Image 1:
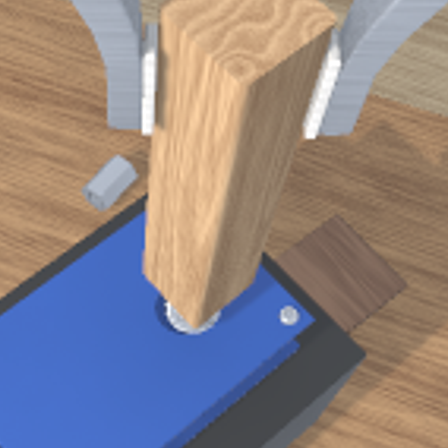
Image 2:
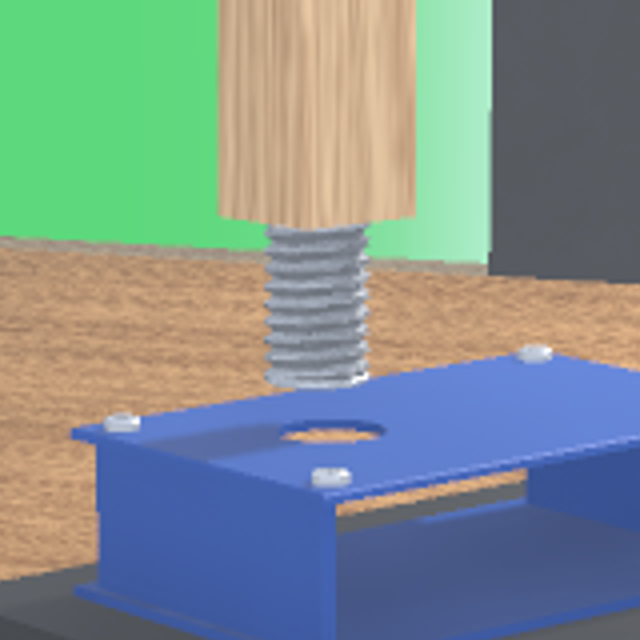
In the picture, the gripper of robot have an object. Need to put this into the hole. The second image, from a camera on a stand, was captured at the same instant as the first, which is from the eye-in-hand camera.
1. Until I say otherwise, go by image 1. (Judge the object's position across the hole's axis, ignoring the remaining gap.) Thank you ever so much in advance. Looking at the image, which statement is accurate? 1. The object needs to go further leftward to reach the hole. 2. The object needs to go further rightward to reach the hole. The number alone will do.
1
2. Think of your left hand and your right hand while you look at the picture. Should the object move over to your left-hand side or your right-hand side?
It should move over to the left-hand side.
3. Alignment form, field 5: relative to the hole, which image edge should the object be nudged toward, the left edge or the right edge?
Left edge
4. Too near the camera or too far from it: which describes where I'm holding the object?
Too near the camera.
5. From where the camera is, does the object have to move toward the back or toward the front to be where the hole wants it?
back
